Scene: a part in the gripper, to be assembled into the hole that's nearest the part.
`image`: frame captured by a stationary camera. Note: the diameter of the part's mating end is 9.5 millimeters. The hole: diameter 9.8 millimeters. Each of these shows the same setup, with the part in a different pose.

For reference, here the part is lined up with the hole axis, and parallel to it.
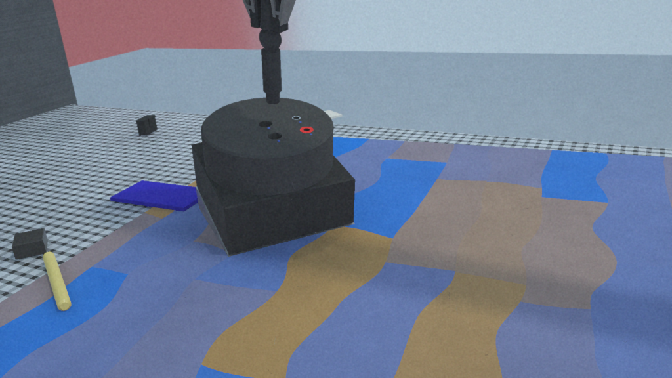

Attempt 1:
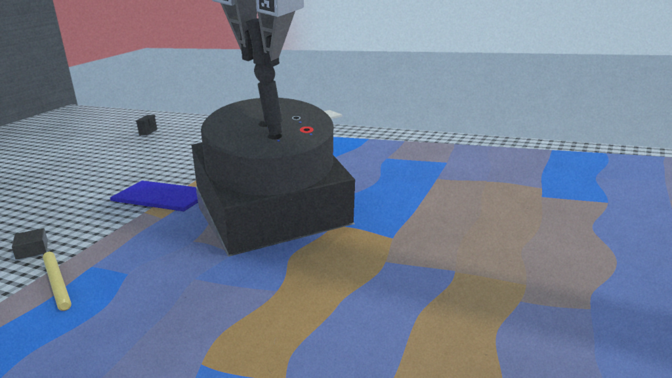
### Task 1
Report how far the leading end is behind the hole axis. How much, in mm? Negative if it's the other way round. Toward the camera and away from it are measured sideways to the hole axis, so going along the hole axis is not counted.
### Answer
1.1
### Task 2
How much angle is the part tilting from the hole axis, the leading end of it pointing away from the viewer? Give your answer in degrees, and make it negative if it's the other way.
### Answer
-7
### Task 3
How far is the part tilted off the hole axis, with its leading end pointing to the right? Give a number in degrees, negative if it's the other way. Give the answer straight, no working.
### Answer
7
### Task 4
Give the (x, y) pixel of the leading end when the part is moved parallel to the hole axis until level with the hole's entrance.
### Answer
(275, 135)
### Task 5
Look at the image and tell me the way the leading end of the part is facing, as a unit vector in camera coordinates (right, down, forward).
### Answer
[0.12, 0.88, 0.45]

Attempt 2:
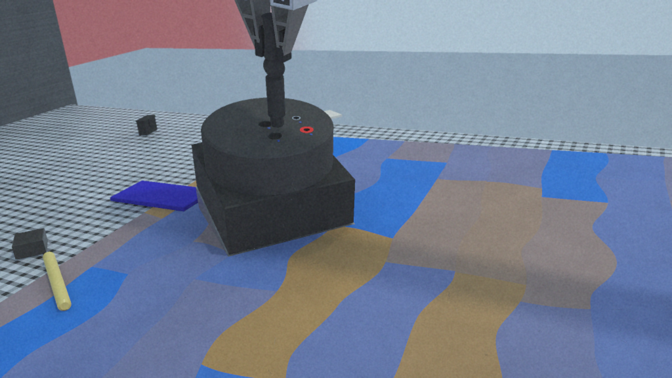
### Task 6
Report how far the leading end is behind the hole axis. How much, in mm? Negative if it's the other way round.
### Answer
5.0
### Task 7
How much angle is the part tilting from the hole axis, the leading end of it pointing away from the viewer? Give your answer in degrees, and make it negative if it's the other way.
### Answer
3
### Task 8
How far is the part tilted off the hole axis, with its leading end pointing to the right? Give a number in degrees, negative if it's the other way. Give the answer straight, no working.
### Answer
1
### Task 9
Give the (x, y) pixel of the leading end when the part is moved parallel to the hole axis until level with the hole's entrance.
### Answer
(277, 132)
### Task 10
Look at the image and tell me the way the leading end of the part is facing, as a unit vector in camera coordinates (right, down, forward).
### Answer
[-0.01, 0.81, 0.59]

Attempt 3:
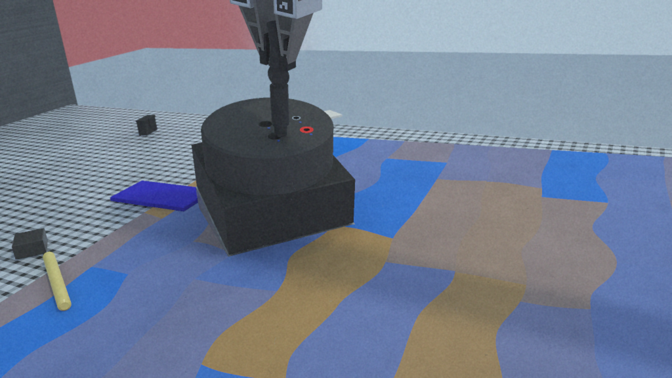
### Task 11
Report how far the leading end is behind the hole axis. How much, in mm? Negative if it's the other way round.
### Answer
-3.3
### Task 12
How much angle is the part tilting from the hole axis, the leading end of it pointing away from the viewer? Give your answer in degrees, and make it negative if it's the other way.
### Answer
1
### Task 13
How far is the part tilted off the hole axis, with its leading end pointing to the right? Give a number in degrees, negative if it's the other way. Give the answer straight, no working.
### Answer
0
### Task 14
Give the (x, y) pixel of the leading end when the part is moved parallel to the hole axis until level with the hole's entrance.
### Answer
(281, 137)
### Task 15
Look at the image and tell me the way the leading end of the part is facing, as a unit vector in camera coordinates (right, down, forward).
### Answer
[-0.01, 0.83, 0.56]

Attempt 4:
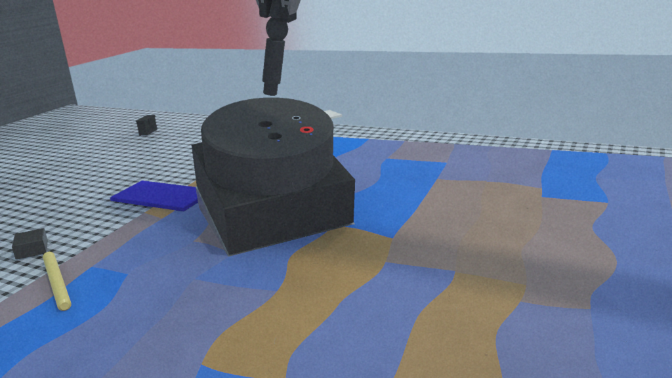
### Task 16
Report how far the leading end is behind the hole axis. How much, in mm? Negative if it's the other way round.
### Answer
3.4
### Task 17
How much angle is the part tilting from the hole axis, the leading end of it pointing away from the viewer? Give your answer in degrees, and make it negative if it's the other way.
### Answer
-9
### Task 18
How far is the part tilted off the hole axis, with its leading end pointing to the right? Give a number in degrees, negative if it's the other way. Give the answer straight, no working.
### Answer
-9
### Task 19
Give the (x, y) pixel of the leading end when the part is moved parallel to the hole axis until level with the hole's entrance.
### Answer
(271, 133)
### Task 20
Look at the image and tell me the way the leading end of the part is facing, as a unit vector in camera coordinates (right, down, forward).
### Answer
[-0.15, 0.91, 0.39]

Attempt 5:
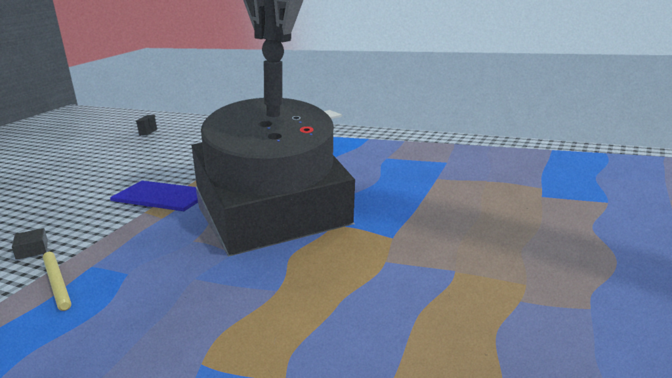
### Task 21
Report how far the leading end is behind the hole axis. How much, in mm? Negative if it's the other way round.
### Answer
-4.2
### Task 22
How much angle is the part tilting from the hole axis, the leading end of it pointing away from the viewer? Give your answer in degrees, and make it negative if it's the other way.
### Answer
-10
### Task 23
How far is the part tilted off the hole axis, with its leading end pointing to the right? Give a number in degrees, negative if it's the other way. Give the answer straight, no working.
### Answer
-2
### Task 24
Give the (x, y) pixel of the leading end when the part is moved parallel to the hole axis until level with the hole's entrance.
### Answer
(274, 138)
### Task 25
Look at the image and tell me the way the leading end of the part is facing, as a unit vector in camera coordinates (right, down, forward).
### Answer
[-0.03, 0.92, 0.39]
